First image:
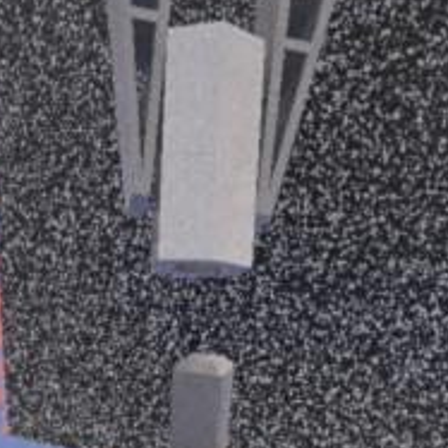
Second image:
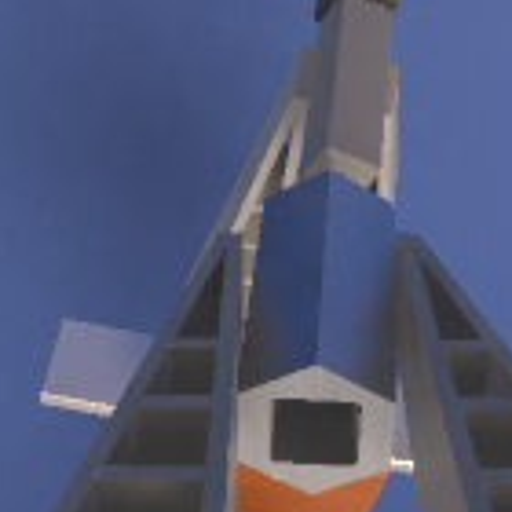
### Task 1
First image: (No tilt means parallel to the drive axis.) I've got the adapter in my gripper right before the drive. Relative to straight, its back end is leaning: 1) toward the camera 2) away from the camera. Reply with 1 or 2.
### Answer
2
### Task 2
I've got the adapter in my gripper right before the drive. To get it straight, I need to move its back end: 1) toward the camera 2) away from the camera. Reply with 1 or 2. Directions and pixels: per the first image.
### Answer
1
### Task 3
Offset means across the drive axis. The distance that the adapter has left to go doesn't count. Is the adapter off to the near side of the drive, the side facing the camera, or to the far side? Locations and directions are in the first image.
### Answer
far
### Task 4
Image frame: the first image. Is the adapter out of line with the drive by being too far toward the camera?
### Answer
No
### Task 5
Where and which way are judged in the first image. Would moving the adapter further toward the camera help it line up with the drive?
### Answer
Yes
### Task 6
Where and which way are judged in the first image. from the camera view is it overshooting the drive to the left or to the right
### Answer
to the left
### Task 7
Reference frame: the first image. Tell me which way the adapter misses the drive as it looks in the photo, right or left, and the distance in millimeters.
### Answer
Left, 1.9 millimeters
